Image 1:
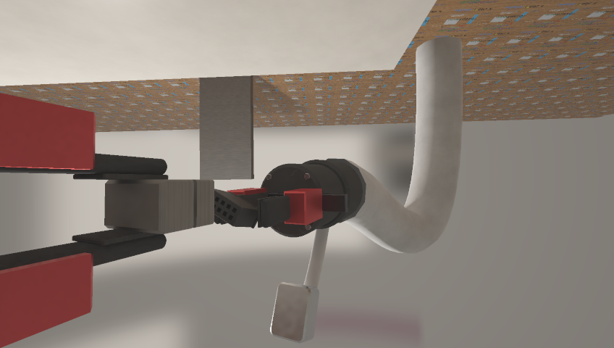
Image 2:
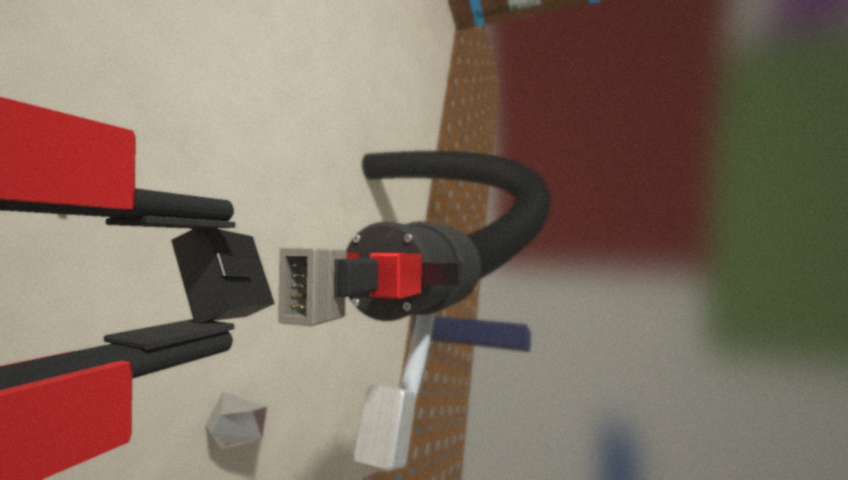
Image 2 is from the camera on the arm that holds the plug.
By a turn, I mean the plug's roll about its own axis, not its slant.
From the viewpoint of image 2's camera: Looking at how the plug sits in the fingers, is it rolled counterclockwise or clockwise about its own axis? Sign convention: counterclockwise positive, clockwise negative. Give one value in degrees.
+24
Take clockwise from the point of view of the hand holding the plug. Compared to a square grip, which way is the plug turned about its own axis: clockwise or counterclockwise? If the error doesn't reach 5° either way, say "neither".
Counterclockwise
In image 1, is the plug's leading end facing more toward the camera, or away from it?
Toward
